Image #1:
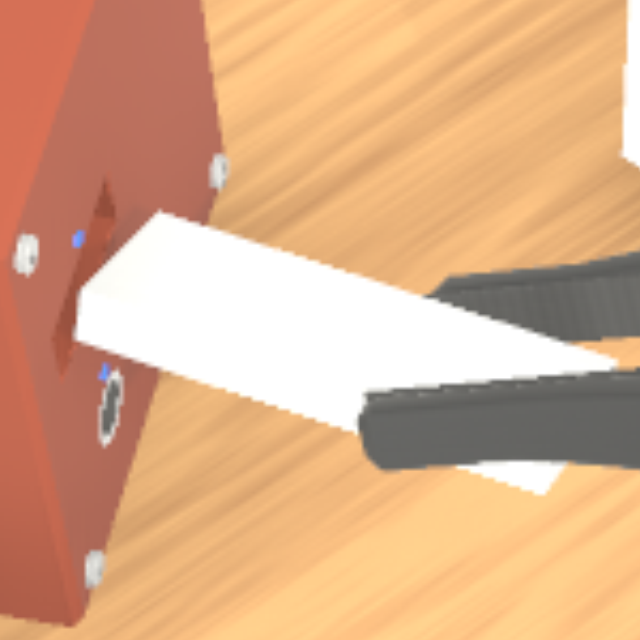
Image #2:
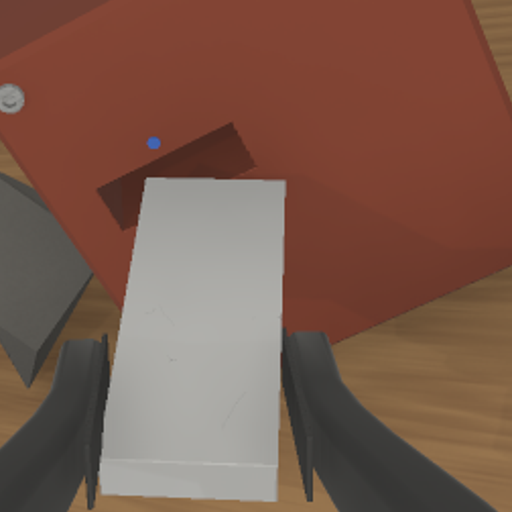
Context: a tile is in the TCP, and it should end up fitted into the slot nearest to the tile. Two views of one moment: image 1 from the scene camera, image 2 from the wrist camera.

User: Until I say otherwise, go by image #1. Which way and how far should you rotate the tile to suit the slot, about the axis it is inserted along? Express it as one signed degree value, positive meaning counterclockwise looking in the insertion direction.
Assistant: +25.8°
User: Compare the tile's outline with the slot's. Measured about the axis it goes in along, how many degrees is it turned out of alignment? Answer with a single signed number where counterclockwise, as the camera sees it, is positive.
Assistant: -25.8 degrees
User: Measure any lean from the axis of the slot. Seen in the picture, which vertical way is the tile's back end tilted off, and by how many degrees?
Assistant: Down, 8.7°
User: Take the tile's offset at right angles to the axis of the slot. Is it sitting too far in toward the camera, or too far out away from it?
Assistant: Too far out away from it
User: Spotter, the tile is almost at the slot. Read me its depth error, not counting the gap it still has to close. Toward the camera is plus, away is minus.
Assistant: -6.5 mm
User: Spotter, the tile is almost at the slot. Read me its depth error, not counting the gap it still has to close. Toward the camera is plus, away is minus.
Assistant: -6.5 mm
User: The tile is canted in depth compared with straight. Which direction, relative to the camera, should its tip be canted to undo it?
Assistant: Toward the camera
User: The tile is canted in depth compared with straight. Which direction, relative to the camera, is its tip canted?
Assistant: Away from the camera
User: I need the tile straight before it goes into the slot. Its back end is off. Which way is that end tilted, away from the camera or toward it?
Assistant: Toward the camera.
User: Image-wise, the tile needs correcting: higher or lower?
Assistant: Lower
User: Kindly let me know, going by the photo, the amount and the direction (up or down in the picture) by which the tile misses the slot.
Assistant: Up, 1.0 mm
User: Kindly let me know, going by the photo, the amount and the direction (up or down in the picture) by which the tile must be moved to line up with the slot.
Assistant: Down, 1.0 mm
